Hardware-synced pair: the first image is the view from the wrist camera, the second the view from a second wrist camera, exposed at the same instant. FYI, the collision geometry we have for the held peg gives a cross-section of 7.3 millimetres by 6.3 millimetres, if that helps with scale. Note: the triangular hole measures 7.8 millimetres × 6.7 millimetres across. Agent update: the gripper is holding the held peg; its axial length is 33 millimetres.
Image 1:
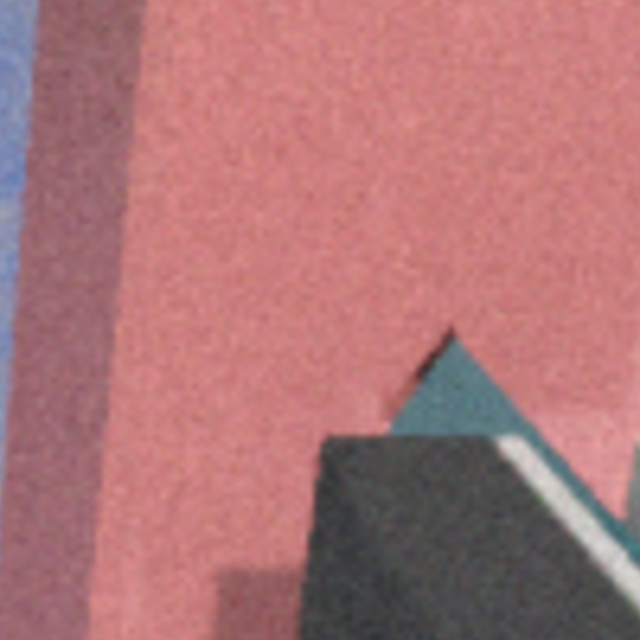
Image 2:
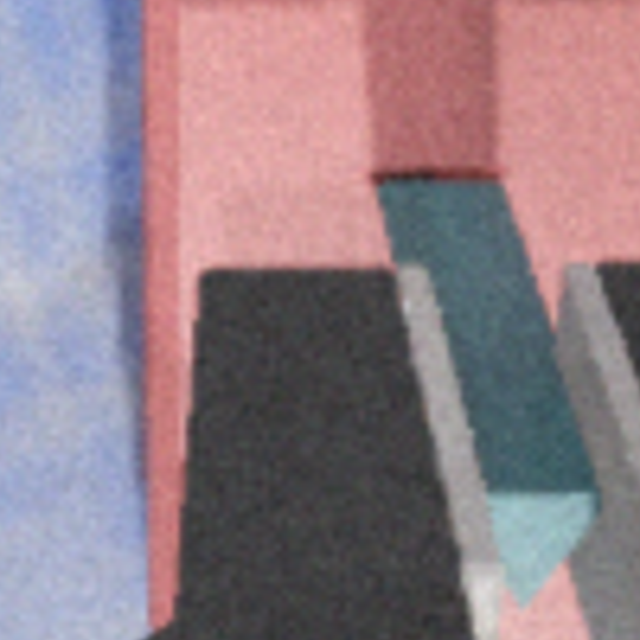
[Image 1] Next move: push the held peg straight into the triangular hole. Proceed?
Yes. It's lined up and straight, so guide it straight in.
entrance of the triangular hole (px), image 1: [442, 392]
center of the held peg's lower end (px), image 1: [447, 398]
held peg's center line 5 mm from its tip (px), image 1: [473, 430]
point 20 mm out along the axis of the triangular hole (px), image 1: [556, 529]
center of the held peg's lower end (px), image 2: [436, 216]
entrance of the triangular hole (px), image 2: [434, 207]
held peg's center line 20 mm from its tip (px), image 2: [487, 393]
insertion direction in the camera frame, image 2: [0.01, -0.43, 0.90]
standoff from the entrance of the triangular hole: 1 mm
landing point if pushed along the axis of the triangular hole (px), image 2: [434, 208]
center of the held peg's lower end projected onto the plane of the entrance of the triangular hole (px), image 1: [442, 392]
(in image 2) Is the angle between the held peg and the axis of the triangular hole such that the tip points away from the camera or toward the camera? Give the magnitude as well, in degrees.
0°
